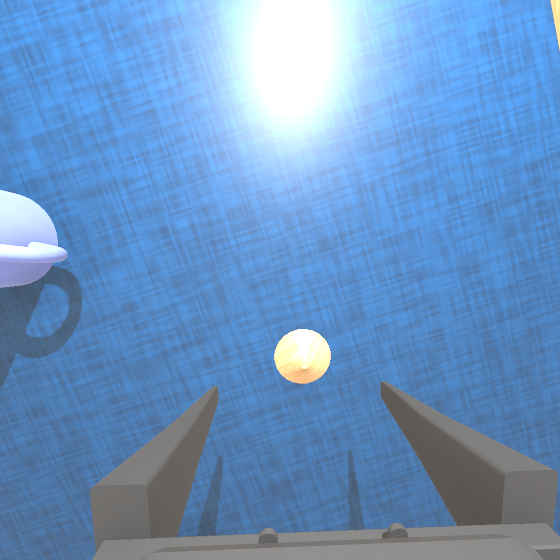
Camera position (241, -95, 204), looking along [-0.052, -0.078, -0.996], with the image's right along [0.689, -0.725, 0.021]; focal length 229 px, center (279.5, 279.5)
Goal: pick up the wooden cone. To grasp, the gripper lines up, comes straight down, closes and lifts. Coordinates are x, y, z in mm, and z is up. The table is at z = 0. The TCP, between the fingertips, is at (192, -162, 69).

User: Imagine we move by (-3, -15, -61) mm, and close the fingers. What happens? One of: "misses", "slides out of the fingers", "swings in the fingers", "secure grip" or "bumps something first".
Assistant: slides out of the fingers
